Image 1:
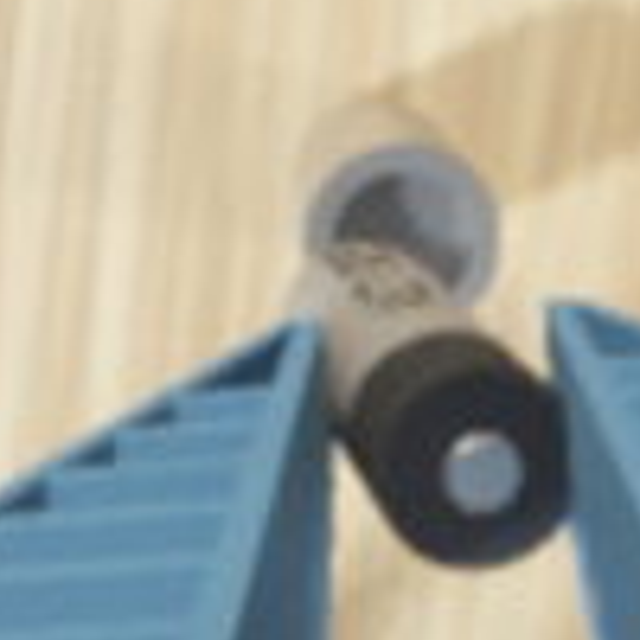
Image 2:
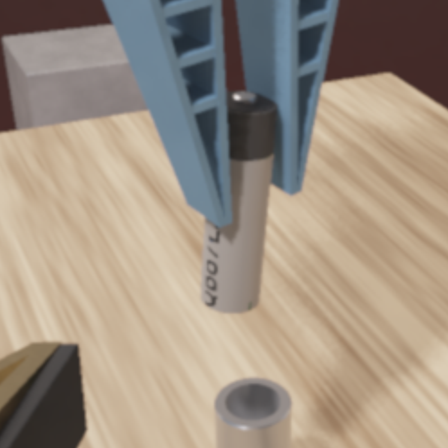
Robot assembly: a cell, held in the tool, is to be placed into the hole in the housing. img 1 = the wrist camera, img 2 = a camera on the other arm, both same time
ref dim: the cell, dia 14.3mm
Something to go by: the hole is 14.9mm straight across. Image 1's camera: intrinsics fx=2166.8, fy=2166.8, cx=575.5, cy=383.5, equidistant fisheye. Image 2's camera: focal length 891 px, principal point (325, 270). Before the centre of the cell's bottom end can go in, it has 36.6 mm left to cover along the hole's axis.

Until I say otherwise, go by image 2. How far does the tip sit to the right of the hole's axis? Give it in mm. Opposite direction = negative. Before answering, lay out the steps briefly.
Tip at (230, 299), hole at (253, 401)
Gap along the axis ≈ 36.6 mm
Pushed straight in, it lands at (232, 412)
Its miss has a component of 20.4 px to the left
Scale that way ≈ 3.78 px/mm
Offset = 20.4 / 3.78 = 5.4 mm
=> -5.4

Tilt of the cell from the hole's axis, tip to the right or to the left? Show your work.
Tip at (230, 299)
50 mm back along its center line: (244, 101)
If it were straight, that would be at (225, 105)
The difference has a component of 19.5 px to the right
At about 4.73 px/mm, that's 19.5 / 4.73 = 4.1 mm
Its tail end leans asin(4.1 / 50) = 5° that way, so its tip points to the left
=> Left

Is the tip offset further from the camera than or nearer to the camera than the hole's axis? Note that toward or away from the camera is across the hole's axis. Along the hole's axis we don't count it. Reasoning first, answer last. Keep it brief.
Tip at (230, 299), hole at (253, 401)
Gap along the axis ≈ 36.6 mm
Pushed straight in, it lands at (232, 412)
Its miss has a component of 10.6 px nearer to the camera
Scale that way ≈ 2.52 px/mm
Offset = 10.6 / 2.52 = 4.2 mm
=> Nearer

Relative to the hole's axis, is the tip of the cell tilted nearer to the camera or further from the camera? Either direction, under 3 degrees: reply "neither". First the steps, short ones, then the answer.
If it were straight, the cell would be seen about 55° from end-on
It's seen about 59° from end-on
Its tail end leans 59 - 55 = 4° further from the camera, so its tip points nearer to the camera
=> Nearer

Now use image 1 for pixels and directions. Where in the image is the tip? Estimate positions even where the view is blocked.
(358, 322)

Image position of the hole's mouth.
(403, 242)

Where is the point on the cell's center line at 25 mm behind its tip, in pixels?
(410, 385)

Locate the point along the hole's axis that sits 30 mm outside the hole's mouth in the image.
(429, 297)

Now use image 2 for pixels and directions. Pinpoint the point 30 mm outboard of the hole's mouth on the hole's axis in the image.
(252, 310)

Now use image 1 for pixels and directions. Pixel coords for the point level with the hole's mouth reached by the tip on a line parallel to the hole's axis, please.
(337, 251)

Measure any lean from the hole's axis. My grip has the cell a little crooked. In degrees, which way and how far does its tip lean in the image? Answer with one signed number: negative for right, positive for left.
6°

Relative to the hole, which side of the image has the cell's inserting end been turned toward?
Left
